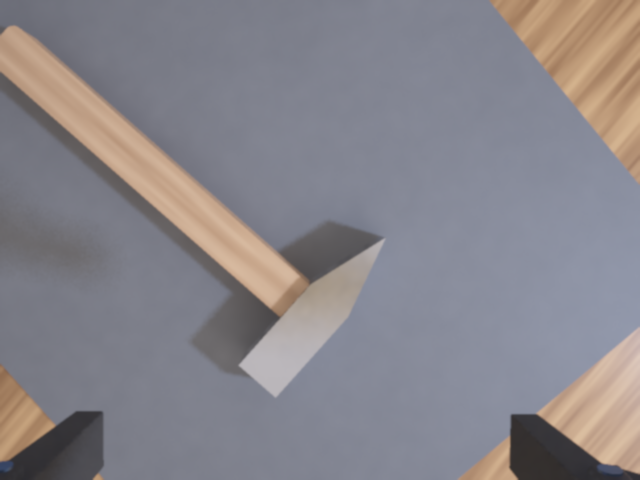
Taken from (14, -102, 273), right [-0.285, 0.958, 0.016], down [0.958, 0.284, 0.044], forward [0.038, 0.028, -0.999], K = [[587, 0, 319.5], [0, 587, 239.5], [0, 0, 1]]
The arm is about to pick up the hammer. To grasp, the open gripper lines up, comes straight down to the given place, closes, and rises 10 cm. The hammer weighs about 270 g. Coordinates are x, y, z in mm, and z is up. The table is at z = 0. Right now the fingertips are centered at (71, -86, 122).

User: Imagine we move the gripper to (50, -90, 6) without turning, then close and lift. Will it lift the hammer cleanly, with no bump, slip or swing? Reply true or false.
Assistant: true
